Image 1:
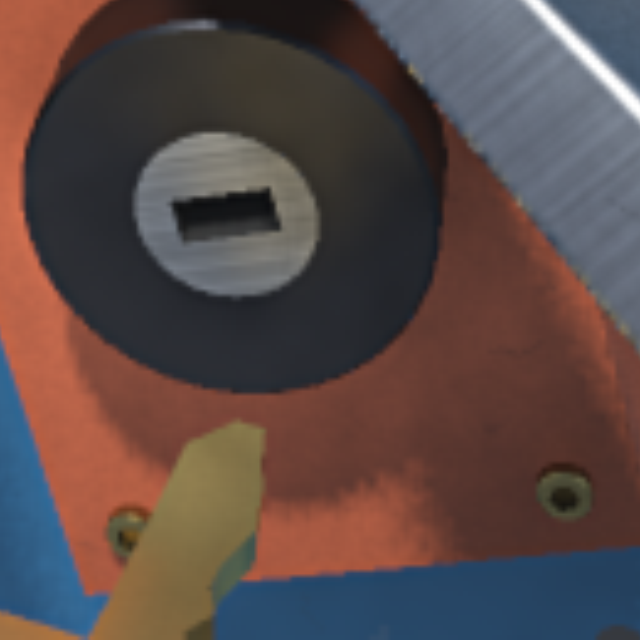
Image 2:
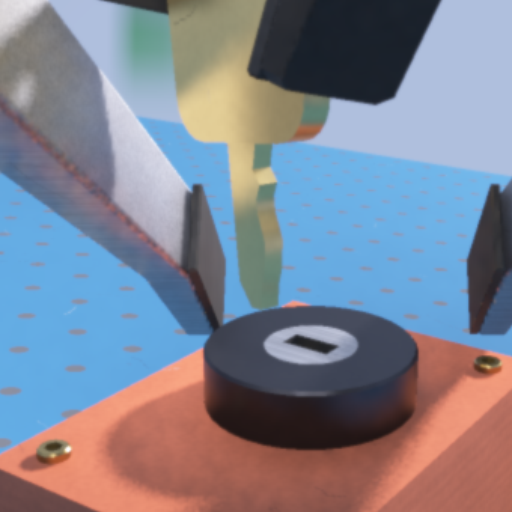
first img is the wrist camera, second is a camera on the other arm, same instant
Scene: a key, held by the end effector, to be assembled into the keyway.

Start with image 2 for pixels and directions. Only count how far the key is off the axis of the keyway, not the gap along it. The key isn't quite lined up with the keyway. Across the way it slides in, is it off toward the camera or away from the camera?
toward
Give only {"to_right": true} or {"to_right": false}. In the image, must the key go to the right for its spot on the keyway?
{"to_right": true}
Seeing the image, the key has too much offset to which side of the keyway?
The left
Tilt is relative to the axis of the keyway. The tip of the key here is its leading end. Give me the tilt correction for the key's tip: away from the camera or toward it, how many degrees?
Away from the camera, 9°
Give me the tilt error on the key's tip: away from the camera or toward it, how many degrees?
Toward the camera, 9°
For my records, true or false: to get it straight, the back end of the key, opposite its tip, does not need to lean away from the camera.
True
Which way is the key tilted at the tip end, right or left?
Right
